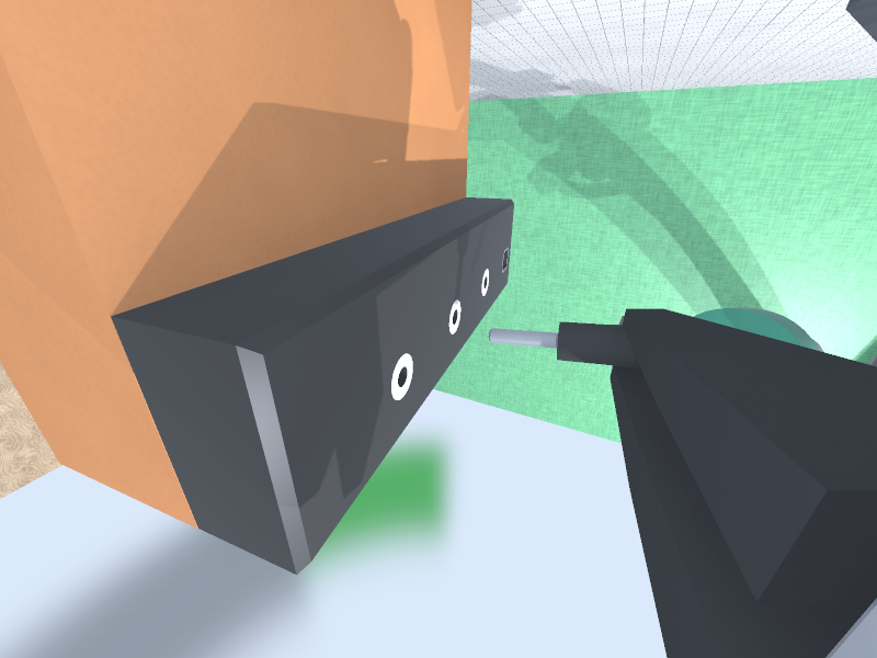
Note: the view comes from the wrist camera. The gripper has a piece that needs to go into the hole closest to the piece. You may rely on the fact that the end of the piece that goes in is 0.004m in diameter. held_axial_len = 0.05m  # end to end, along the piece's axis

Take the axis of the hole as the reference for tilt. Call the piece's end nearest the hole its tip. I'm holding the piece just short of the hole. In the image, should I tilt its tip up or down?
Up
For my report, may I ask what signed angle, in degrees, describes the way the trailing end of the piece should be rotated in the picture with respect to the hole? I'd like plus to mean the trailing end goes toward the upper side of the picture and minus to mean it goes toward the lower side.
-5.0°
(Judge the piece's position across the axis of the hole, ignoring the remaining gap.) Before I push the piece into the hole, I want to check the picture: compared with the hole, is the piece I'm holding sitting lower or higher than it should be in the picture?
lower
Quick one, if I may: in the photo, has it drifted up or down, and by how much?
Down, 3 mm
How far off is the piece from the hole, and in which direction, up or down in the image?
3 mm down
